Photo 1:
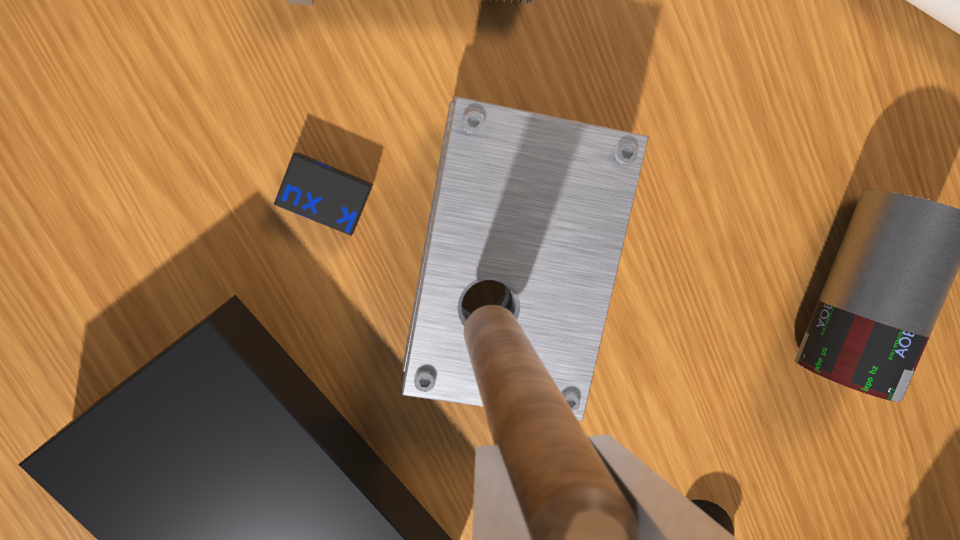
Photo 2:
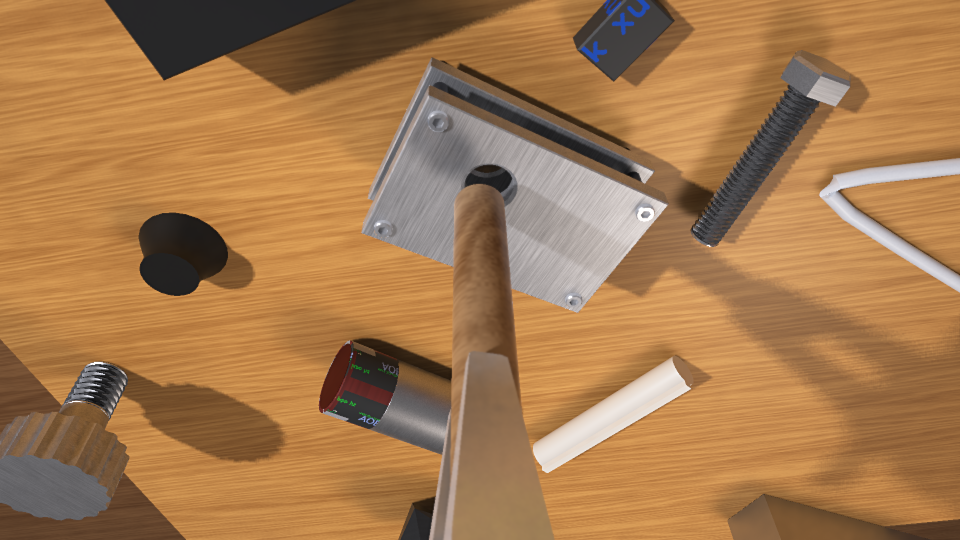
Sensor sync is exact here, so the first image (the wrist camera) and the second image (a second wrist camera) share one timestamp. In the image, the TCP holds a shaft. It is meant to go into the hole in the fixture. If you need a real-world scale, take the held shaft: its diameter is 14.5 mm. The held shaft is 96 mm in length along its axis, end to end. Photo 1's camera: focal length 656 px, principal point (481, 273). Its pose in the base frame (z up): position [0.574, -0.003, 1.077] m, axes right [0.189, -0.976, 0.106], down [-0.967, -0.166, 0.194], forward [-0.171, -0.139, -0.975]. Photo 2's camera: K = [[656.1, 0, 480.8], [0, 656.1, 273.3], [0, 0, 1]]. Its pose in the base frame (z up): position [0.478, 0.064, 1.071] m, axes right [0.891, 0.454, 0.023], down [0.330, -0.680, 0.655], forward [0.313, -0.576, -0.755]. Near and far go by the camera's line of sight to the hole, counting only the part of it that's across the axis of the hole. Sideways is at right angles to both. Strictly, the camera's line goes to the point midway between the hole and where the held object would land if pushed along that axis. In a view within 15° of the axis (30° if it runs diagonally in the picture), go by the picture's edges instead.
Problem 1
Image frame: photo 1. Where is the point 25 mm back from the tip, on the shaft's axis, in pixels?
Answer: (503, 360)
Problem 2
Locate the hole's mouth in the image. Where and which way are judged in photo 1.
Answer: (489, 307)
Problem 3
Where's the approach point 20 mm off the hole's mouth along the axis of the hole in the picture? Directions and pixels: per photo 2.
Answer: (491, 227)
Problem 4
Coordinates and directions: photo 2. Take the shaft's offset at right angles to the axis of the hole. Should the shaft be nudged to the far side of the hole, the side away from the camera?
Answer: Yes
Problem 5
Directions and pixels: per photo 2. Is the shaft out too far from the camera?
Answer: No
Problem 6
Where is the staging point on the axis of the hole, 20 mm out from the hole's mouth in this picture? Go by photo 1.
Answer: (498, 327)
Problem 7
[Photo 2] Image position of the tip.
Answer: (479, 201)
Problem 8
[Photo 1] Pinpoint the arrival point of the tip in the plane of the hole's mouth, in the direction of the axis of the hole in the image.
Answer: (486, 320)
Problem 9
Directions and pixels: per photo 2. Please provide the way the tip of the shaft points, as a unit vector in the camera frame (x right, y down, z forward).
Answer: [-0.02, -0.65, 0.76]
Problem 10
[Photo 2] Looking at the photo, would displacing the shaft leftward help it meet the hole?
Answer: No
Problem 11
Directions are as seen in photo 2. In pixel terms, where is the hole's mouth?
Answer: (489, 187)
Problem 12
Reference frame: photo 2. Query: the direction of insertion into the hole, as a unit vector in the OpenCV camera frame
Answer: [-0.02, -0.65, 0.76]
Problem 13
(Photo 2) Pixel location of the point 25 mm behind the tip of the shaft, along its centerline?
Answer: (481, 255)
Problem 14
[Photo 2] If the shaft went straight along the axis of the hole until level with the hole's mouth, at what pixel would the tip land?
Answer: (478, 183)
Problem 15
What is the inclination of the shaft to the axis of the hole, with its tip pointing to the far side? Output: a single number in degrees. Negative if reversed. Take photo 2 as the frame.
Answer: 0
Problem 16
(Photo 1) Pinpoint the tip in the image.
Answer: (490, 329)
